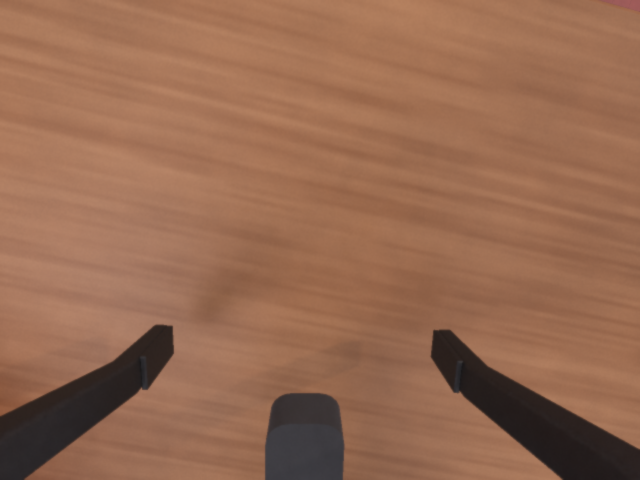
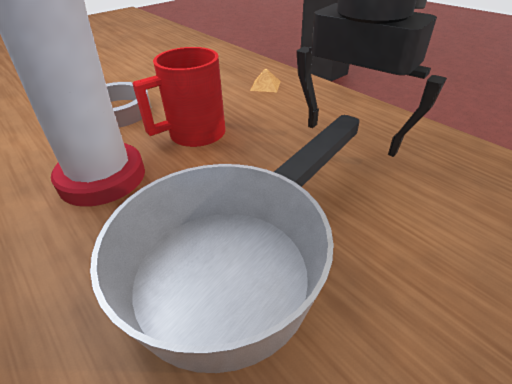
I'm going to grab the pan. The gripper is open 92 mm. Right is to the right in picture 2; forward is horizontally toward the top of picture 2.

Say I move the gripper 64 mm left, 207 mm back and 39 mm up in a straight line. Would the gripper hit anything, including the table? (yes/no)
yes
